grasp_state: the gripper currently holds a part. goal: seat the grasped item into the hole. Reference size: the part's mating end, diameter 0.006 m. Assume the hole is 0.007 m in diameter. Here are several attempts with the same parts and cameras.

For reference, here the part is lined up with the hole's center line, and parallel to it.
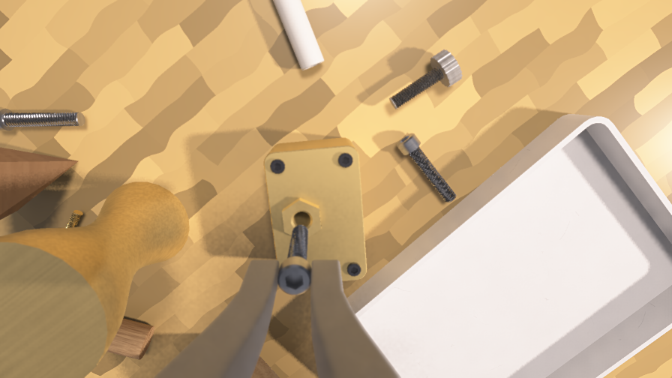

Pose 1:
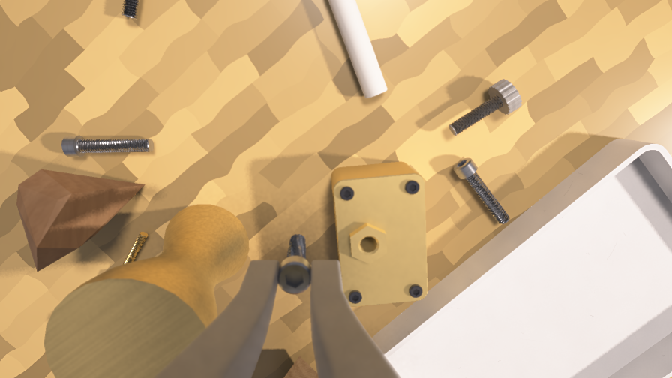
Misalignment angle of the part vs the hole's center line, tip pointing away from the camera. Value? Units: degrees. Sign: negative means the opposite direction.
6.4

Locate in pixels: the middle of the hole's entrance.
(368, 245)

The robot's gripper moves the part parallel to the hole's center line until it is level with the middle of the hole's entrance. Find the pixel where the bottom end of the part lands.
(299, 227)

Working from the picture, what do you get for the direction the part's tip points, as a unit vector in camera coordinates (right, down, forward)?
[-0.06, -0.13, 0.99]

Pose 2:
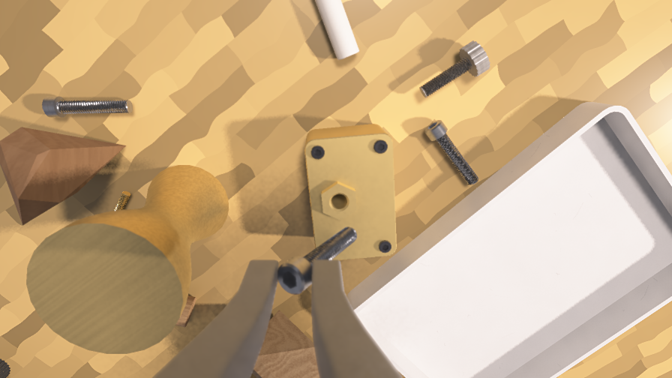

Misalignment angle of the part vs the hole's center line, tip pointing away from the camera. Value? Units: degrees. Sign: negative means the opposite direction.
7.9

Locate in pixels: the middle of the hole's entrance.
(339, 202)

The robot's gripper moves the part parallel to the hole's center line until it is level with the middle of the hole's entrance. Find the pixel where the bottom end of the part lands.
(344, 203)

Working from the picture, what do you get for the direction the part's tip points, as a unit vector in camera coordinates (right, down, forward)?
[0.50, -0.24, 0.83]

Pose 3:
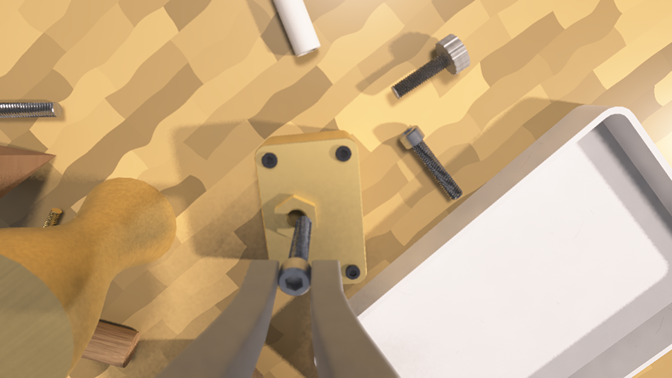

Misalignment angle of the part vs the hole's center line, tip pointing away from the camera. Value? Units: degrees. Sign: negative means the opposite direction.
-6.7

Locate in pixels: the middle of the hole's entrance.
(295, 219)

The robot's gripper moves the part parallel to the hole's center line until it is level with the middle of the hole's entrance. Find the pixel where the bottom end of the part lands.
(304, 221)

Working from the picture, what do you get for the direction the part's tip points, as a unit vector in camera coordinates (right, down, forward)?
[0.01, -0.35, 0.93]

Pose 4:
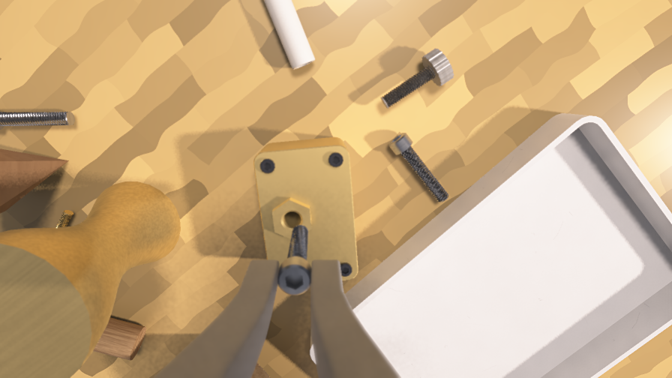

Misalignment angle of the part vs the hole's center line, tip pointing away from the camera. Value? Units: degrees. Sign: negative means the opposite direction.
0.0

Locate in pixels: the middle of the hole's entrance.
(291, 220)

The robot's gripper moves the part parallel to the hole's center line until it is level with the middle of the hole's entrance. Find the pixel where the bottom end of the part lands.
(301, 221)

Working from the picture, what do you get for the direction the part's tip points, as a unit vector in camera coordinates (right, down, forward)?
[-0.04, -0.24, 0.97]

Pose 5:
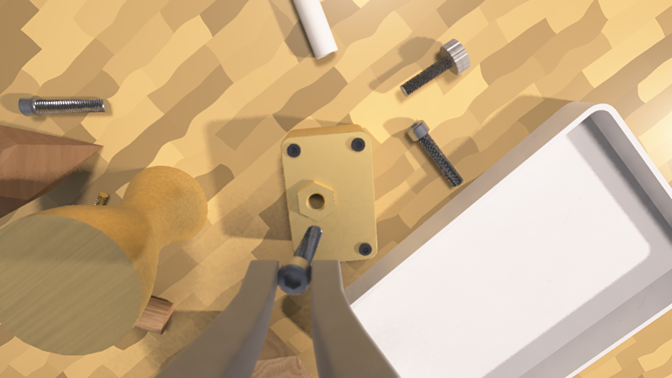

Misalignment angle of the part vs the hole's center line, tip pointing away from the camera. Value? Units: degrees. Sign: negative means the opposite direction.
0.6

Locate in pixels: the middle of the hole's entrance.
(316, 202)

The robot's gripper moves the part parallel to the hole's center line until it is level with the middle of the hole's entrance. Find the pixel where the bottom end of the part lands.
(315, 211)

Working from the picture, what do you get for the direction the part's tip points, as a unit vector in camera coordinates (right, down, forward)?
[0.12, -0.24, 0.96]

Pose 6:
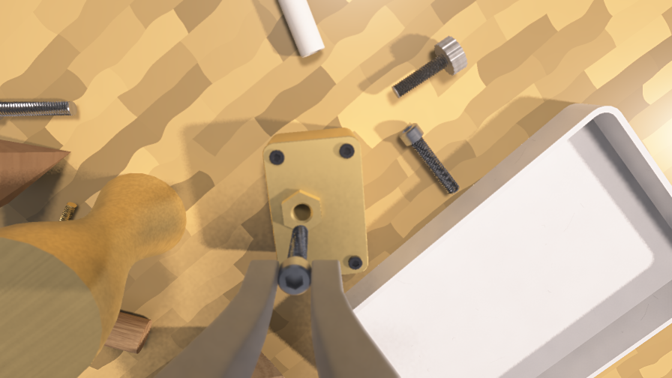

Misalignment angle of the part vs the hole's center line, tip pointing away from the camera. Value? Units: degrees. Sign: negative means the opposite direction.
1.4

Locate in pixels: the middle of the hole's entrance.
(301, 213)

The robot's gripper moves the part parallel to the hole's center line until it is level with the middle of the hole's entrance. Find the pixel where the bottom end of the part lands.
(301, 222)

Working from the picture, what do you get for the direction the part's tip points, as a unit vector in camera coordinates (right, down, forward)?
[-0.04, -0.24, 0.97]

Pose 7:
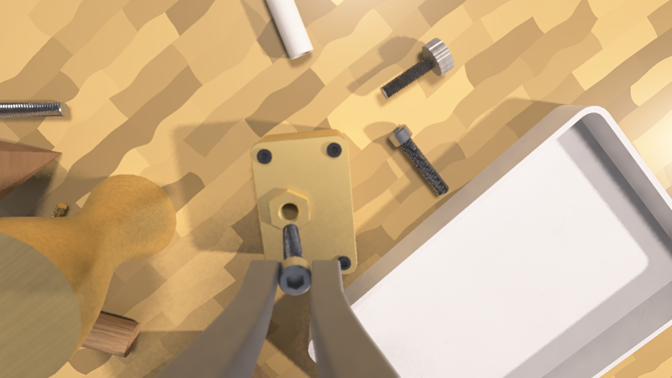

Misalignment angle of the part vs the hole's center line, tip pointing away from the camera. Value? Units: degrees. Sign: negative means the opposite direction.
-0.4

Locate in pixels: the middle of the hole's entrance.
(289, 212)

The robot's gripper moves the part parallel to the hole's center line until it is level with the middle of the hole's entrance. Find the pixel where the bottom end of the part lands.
(292, 222)

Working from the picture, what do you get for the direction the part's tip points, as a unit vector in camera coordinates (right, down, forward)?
[-0.14, -0.26, 0.95]
